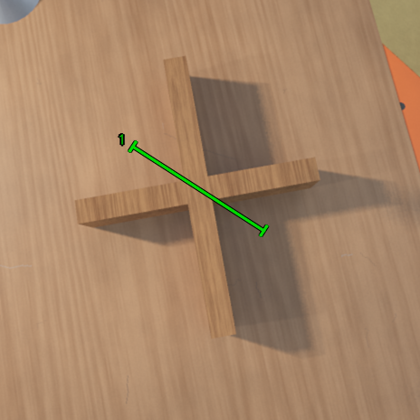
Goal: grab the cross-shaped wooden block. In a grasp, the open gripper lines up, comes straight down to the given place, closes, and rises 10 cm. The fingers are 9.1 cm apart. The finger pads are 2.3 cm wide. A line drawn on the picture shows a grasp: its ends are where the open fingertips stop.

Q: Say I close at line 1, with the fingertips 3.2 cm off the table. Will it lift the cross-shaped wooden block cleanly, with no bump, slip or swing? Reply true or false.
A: false
